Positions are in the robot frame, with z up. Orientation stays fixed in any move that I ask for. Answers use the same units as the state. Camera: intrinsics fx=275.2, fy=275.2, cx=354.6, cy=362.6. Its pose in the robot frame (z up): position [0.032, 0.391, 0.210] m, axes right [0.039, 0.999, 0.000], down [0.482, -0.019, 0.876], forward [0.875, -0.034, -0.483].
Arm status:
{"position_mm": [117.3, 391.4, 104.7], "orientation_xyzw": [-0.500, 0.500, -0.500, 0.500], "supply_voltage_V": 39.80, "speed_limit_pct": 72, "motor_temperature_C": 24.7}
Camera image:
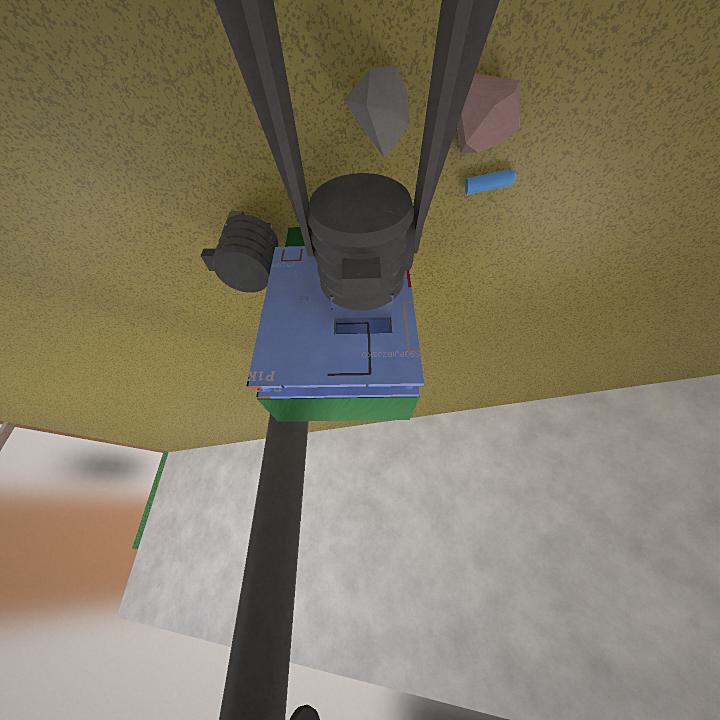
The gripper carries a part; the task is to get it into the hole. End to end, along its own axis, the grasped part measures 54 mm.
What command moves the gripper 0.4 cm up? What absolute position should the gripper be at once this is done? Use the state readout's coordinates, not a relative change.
[117.3, 391.4, 108.7]
